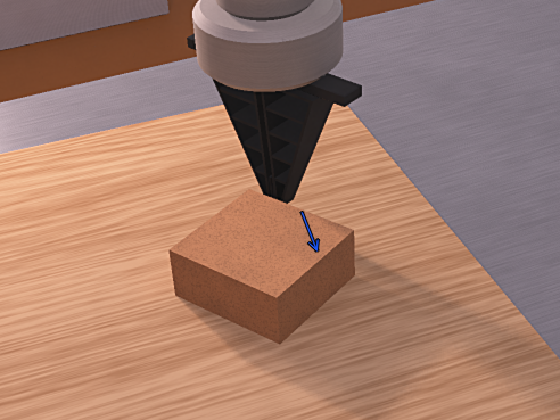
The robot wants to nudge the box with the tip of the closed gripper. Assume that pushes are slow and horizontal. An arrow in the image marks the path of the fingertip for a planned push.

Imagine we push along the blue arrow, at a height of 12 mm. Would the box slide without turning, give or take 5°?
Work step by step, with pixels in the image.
The push goes from [301, 212] to [316, 250].
In the image, it goes mostly down.
The center of mass is at [263, 262]. Projected to the push's height, it's at [264, 266].
The push's line passes right of the center of mass.
Pushing down, right of the center of mass, turns it clockwise.
Answer: No.
